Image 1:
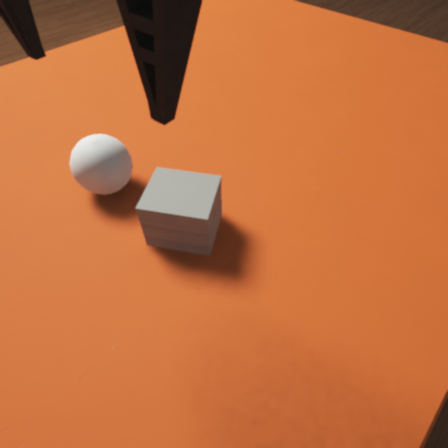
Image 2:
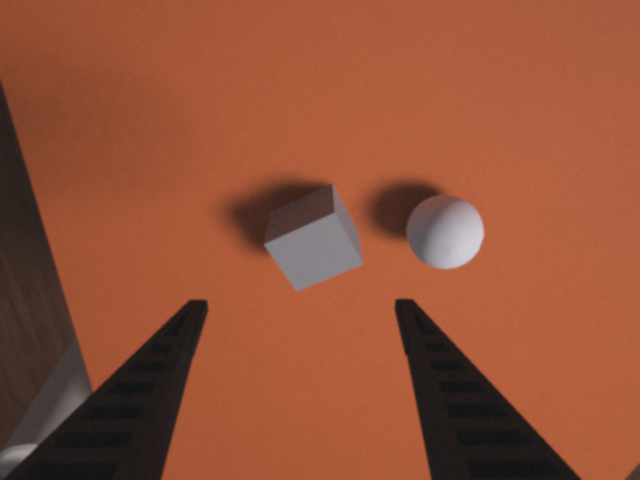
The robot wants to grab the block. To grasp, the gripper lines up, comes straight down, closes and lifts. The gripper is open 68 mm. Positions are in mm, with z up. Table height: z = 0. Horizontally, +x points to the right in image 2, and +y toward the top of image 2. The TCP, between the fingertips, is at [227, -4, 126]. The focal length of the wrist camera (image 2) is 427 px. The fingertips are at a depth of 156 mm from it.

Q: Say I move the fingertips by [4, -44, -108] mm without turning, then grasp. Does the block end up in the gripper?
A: Yes.

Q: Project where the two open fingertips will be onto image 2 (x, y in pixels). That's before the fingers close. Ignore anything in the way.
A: [260, 243] and [367, 243]

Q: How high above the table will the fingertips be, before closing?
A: 17 mm

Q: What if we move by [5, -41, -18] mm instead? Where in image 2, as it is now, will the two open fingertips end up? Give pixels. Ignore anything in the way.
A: [241, 347] and [391, 346]

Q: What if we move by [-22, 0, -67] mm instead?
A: [191, 215] and [329, 214]

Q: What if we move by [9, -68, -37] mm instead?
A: [259, 356] and [389, 355]

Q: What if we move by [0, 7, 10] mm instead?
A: [198, 309] and [401, 309]
